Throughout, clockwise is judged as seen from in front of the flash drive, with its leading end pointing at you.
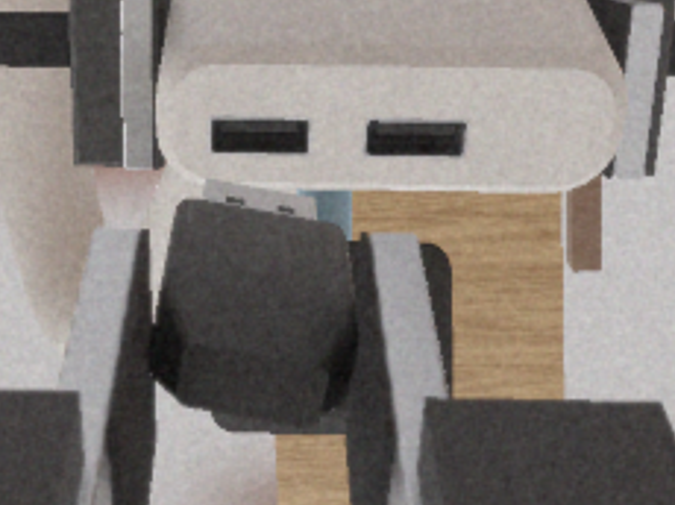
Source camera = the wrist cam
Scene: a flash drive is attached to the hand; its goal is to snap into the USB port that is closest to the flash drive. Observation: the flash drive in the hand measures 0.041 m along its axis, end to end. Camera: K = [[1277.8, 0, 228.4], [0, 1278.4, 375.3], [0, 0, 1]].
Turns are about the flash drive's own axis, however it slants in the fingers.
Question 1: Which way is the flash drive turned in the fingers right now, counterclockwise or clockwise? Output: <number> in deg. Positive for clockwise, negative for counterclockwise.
-10
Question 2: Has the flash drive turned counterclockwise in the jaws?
yes
